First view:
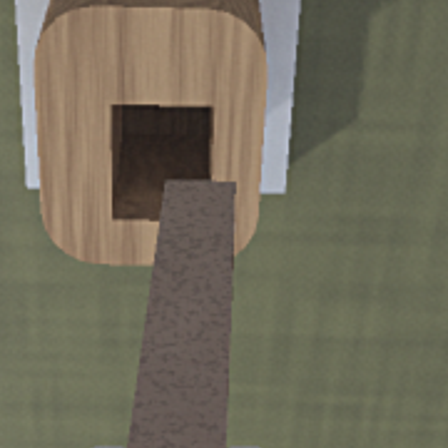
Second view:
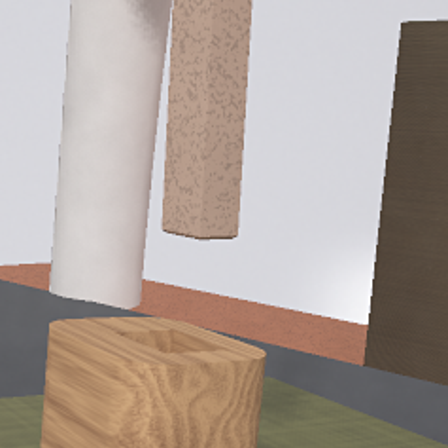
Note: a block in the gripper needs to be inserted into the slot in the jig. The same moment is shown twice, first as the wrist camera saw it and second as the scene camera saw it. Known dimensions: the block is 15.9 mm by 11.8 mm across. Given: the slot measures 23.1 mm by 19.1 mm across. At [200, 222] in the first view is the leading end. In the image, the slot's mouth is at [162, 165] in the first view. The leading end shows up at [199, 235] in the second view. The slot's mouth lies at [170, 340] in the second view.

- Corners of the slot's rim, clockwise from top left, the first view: [110, 104], [214, 106], [210, 222], [112, 220]
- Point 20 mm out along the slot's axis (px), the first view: [159, 212]
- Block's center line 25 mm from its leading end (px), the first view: [194, 295]
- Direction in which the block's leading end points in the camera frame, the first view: [0.05, -0.63, 0.78]
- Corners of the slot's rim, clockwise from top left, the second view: [113, 332], [174, 329], [230, 349], [166, 353]
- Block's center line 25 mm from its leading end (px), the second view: [204, 135]
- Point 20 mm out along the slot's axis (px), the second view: [177, 261]
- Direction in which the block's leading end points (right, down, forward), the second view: [-0.04, 0.99, 0.13]
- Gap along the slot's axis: 26.2 mm
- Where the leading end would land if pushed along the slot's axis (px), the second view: [189, 338]
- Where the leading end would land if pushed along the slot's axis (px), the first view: [199, 158]

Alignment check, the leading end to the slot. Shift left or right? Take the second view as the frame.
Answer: Left

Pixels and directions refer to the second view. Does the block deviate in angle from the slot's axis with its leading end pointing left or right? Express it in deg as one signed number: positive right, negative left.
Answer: 2

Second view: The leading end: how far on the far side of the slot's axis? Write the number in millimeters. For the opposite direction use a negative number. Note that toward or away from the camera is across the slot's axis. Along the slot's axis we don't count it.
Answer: 5.5

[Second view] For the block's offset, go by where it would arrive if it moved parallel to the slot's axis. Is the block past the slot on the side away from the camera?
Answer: Yes

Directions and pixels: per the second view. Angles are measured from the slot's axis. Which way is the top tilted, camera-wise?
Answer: Toward the camera.

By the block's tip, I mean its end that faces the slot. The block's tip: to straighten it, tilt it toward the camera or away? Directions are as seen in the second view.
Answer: Toward, by 2°.

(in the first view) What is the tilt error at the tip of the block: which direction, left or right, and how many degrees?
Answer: Right, 2°

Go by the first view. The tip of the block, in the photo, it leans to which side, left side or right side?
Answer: right
